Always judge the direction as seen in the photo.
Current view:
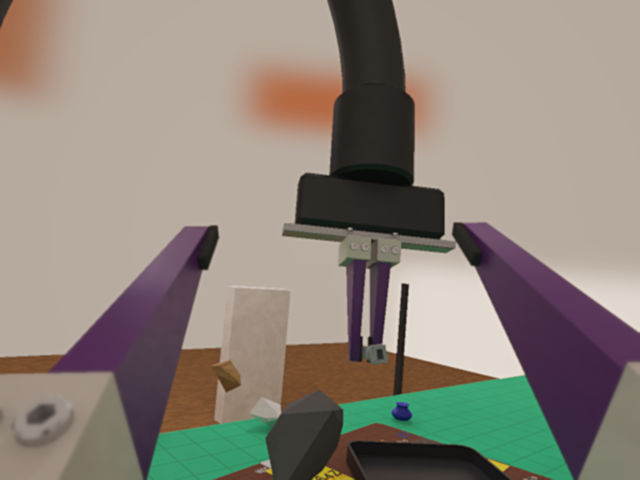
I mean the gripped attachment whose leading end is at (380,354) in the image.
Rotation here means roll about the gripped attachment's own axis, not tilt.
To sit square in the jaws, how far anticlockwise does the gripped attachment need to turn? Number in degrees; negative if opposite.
-10.6
